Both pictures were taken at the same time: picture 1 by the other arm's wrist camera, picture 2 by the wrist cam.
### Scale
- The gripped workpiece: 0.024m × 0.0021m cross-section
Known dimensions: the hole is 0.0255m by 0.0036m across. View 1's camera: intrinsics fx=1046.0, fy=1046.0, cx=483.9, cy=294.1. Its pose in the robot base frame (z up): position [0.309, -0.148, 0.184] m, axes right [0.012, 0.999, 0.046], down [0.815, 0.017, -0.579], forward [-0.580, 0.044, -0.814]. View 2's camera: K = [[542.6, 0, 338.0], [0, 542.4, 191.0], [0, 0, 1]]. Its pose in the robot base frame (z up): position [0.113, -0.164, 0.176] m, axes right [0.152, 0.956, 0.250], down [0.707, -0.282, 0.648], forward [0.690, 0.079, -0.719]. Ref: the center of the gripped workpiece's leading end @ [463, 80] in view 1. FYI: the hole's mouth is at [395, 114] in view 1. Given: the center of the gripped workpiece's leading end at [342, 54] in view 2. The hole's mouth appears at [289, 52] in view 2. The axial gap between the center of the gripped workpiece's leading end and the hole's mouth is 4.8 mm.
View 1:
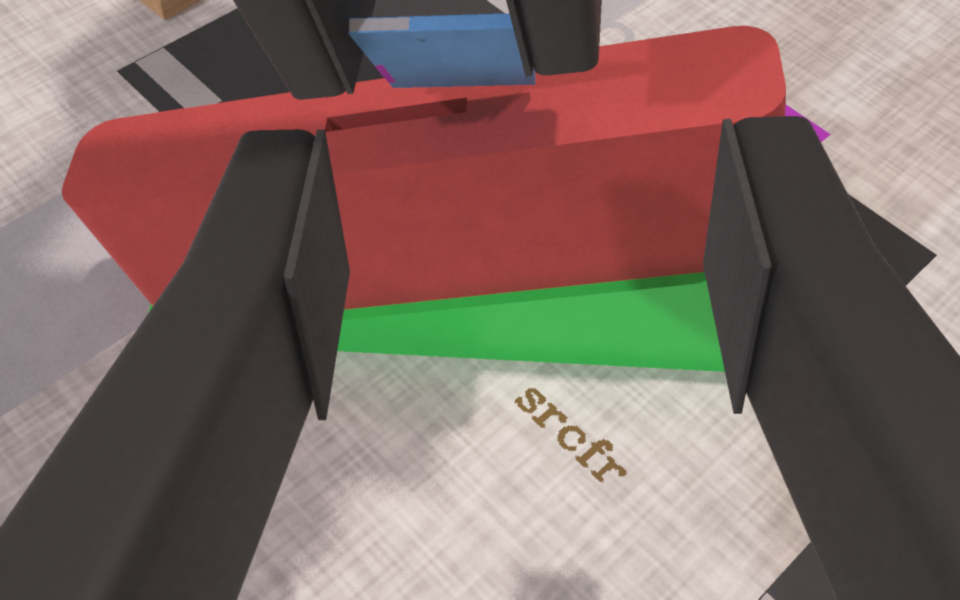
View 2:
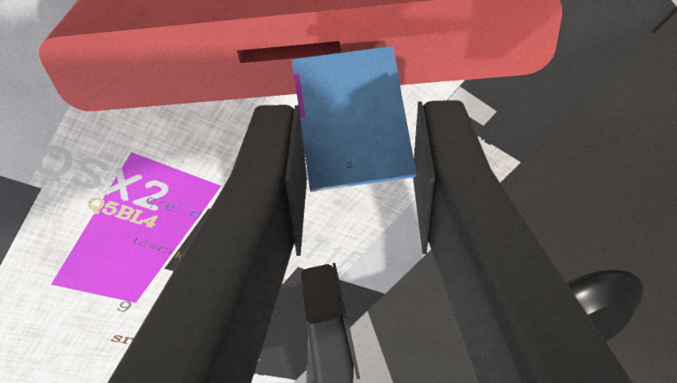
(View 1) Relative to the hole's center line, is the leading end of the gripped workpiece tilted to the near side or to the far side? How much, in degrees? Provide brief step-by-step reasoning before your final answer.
If it were straight, the gripped workpiece would be seen about 49° from end-on
It's seen about 16° from end-on
Its tail end leans 49 - 16 = 33° to the near side, so its leading end points to the far side
Answer: 33° to the far side
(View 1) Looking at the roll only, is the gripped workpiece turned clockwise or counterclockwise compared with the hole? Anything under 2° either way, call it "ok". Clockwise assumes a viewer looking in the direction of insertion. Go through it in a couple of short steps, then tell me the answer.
Across its leading end, its midline runs from [393, 82] to [535, 78]
Matched to the hole, that would run from [393, 87] to [535, 74]
So it's rolled about 4° clockwise
Answer: clockwise
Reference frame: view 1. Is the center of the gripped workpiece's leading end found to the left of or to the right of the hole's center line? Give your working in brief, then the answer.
Leading end at [463, 80], hole at [395, 114]
Gap along the axis ≈ 4.8 mm
Pushed straight in, it lands at [470, 100]
Its miss has a component of 75.2 px right
Scale that way ≈ 5.81 px/mm
Offset = 75.2 / 5.81 = 12.9 mm
Answer: right
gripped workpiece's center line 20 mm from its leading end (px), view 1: [446, 47]
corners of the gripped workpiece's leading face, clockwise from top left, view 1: [393, 76], [535, 72], [535, 85], [393, 88]
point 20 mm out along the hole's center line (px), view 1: [358, 25]
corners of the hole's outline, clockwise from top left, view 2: [236, 50], [339, 40], [341, 54], [240, 63]
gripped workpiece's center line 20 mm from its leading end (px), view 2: [355, 133]
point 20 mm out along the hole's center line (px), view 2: [281, 98]
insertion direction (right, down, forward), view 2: [0.01, -0.69, 0.72]
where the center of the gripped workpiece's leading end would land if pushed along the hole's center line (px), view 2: [342, 44]
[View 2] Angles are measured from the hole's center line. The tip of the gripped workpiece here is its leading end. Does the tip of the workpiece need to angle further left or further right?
Further right
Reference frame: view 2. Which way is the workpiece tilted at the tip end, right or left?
Left
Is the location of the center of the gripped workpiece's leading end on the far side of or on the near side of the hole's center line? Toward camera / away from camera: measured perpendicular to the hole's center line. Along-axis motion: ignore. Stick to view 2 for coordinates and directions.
near side
